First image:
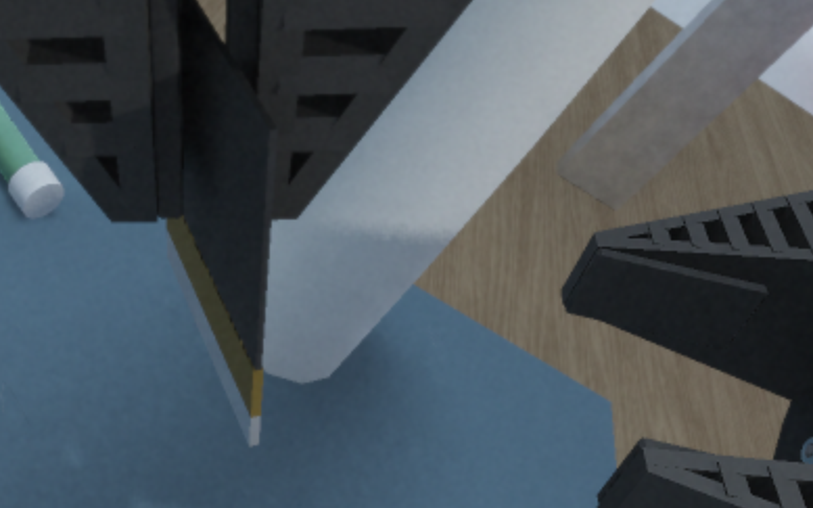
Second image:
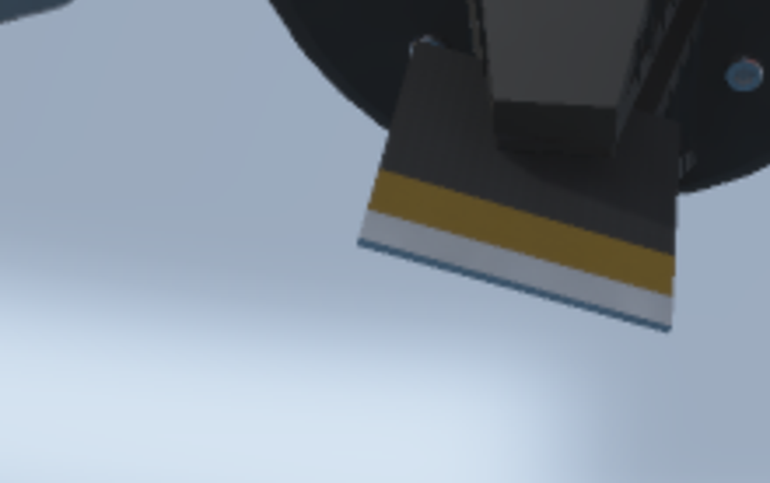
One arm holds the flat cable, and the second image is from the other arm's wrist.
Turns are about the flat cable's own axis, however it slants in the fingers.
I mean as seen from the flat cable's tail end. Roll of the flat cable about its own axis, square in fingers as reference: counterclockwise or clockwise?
counterclockwise
